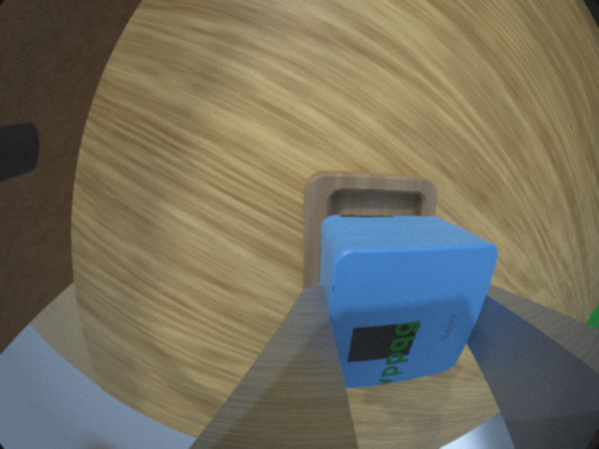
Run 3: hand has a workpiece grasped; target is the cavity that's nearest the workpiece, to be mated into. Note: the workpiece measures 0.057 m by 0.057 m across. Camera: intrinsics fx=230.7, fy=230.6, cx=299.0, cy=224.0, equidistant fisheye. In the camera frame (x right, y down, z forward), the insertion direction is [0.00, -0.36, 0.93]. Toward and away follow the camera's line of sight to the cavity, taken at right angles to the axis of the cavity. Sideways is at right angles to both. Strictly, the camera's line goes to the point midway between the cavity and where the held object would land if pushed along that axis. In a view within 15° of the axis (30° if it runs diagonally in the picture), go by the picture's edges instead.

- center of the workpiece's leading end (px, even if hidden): (381, 276)
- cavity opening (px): (376, 240)
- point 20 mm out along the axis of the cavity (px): (387, 255)
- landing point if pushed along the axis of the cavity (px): (361, 241)
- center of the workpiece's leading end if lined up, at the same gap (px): (399, 274)
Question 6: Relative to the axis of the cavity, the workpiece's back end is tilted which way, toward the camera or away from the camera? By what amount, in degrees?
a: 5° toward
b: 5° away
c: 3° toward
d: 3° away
a
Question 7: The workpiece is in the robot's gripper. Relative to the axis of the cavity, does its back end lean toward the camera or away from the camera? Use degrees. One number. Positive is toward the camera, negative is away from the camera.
+5
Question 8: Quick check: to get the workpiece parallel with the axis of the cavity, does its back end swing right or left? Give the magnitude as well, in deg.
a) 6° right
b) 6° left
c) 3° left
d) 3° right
c
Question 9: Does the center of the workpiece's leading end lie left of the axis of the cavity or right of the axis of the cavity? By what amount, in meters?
0.0080 m left
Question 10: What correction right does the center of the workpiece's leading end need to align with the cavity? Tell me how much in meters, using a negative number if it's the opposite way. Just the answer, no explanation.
+0.0080
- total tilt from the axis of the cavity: 6°
